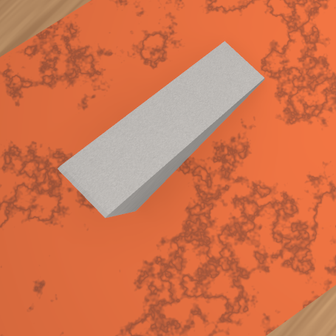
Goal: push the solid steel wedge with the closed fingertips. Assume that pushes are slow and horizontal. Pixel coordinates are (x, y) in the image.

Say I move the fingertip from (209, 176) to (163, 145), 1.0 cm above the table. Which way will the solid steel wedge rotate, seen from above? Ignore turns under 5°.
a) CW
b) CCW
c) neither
c
